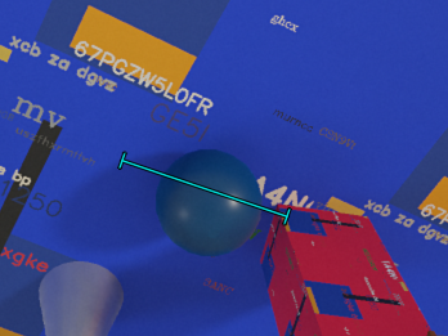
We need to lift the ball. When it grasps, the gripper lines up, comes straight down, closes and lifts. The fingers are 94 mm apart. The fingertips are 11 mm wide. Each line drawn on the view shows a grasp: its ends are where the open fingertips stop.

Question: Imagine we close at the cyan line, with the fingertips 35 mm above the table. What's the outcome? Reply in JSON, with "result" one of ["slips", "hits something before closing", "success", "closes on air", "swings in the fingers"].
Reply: {"result": "success"}
